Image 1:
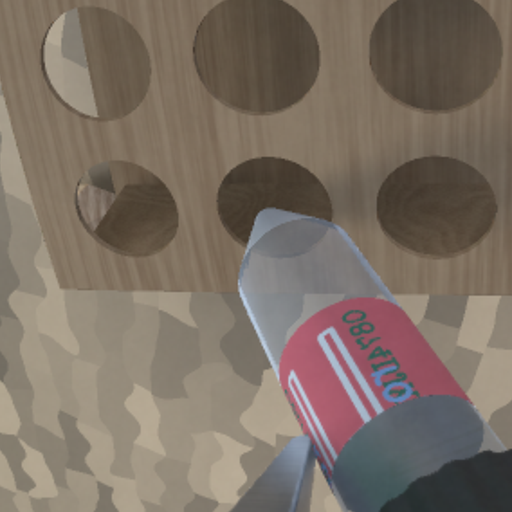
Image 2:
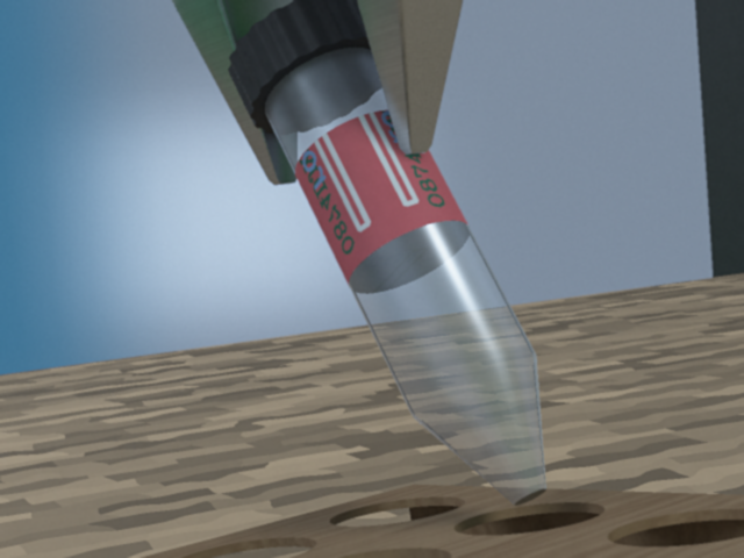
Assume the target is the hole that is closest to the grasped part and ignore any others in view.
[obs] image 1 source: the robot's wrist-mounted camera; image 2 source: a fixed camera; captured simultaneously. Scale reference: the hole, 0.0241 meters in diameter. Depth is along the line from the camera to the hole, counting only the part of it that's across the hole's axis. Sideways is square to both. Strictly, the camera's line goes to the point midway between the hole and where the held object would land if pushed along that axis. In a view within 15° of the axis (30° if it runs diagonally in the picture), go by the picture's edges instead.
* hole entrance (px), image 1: (273, 209)
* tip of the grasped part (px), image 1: (268, 220)
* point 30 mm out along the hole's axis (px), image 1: (241, 301)
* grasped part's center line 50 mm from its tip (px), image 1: (360, 377)
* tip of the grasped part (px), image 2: (530, 497)
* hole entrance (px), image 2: (529, 518)
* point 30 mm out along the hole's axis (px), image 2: (502, 330)
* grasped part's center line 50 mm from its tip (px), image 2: (397, 234)
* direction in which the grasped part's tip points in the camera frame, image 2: [0.41, 0.84, -0.34]
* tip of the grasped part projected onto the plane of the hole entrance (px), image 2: (533, 517)
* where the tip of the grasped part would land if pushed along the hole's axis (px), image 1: (271, 211)
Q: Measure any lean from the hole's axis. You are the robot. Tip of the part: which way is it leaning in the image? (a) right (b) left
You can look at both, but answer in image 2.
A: a
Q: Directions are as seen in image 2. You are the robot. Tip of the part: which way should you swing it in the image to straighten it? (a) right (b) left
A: b
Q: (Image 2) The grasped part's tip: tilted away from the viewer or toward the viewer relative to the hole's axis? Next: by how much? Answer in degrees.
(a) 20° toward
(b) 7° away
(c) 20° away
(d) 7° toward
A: a
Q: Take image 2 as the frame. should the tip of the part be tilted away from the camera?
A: yes
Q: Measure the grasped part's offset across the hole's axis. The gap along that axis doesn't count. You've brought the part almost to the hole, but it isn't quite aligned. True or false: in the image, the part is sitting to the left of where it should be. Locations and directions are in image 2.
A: False
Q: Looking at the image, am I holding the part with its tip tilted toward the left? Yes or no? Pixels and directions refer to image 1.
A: Yes
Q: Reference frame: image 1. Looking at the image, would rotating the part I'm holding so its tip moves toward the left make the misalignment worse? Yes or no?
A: Yes
